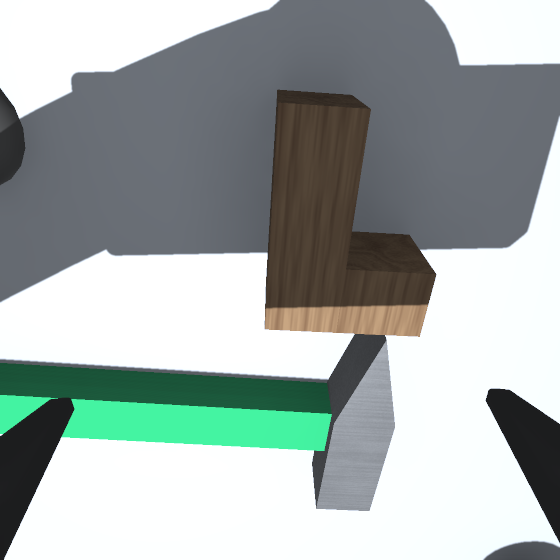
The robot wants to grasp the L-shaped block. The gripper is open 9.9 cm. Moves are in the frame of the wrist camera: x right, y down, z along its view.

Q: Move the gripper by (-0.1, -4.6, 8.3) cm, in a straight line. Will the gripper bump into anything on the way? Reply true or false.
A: true
